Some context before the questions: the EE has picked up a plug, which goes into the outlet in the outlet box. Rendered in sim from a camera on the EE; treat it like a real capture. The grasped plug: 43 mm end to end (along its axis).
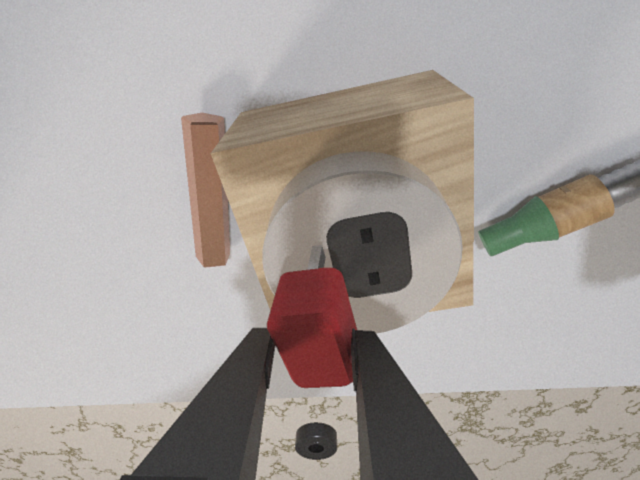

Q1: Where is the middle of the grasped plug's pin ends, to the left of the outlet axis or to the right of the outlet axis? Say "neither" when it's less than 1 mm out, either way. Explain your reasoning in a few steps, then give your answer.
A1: Tip at (325, 271), outlet at (370, 257)
Gap along the axis ≈ 4.2 mm
Pushed straight in, it lands at (325, 265)
Its miss has a component of 45.6 px to the left
Scale that way ≈ 2.39 px/mm
Offset = 45.6 / 2.39 = 19.1 mm
So: left

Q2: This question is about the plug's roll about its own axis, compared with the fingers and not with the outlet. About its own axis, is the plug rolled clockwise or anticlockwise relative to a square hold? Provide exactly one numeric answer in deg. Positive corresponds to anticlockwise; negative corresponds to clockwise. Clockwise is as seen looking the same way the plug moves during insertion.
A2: 15

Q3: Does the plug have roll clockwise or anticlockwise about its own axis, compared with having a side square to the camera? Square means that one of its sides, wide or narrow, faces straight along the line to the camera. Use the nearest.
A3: anticlockwise

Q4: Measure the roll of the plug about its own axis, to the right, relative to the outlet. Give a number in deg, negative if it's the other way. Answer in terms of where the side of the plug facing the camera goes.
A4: -1

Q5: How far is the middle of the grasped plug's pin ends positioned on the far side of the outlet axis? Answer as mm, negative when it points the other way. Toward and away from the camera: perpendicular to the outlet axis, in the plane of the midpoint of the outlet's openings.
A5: 2.2

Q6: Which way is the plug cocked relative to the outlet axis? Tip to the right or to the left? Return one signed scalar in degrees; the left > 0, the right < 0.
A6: -6

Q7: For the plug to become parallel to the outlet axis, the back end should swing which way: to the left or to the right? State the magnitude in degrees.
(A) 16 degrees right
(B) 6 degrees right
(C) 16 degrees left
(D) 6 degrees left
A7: B

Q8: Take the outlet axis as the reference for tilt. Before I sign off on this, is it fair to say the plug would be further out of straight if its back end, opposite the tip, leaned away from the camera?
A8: Yes

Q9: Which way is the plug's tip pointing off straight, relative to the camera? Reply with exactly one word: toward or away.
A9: toward

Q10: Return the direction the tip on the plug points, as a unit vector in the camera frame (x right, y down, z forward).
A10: [0.11, -0.61, 0.78]

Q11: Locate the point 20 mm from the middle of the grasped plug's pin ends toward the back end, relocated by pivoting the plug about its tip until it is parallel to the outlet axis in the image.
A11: (325, 303)

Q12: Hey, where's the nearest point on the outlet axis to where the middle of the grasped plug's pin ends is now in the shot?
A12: (371, 263)
